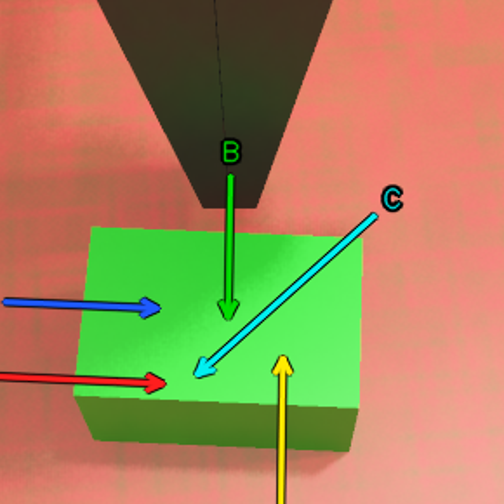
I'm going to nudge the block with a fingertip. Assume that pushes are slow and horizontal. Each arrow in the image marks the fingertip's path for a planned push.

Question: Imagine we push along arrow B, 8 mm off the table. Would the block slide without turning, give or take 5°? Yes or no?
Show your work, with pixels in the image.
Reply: The push goes from [230, 176] to [228, 316].
In the image, it goes mostly down.
The center of mass is at [224, 342]. Projected to the push's height, it's at [225, 354].
The push's line passes through the center of mass.
Pushing down, through the center of mass, slides it with almost no turn.
Answer: Yes
